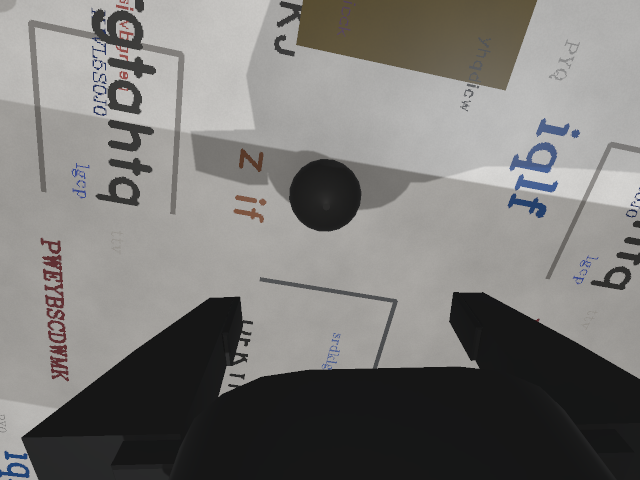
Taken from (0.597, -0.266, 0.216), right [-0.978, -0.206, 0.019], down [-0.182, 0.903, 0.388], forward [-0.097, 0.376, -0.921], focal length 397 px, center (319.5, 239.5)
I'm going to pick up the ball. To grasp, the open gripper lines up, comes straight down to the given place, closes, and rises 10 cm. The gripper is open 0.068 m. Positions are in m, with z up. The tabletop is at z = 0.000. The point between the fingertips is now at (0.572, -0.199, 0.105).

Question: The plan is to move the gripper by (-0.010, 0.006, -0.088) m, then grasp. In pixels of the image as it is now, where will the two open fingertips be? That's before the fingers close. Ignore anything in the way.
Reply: (286, 232) and (412, 230)

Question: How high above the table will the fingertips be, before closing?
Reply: 0.018 m

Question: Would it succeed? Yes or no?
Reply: No

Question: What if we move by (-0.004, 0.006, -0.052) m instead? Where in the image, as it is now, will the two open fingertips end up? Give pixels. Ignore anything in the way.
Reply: (268, 259) and (418, 256)

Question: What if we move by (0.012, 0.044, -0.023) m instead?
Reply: (208, 364) and (371, 360)
